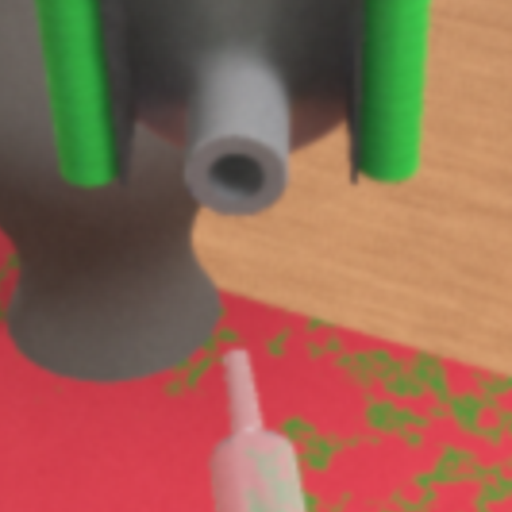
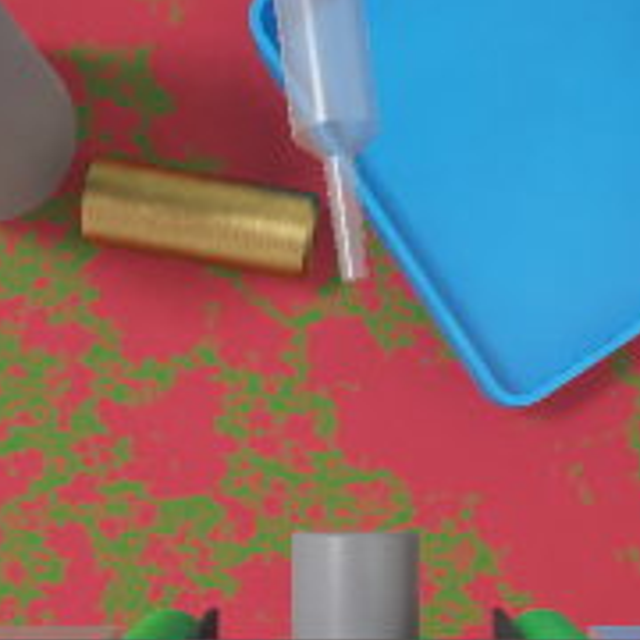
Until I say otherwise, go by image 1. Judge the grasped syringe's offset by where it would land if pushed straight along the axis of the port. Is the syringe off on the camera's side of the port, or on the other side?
the other side

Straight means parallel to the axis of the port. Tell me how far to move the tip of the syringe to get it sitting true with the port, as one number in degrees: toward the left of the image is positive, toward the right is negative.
-7°

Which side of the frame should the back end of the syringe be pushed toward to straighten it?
Left
